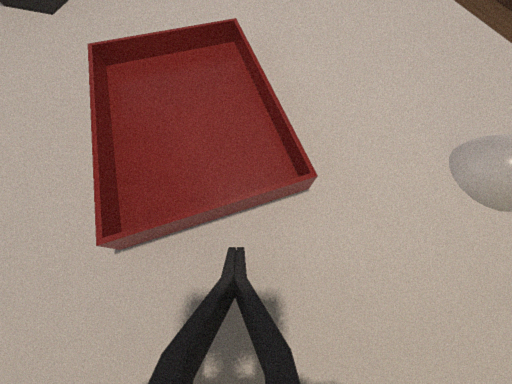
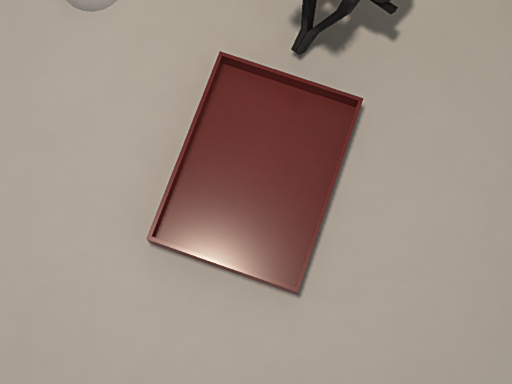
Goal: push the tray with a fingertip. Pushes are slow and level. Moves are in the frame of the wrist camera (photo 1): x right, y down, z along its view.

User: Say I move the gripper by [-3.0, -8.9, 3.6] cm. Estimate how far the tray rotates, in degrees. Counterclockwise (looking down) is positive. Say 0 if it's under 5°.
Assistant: 0

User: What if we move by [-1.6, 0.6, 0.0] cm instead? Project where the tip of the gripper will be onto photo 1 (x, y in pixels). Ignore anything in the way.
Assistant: [214, 266]
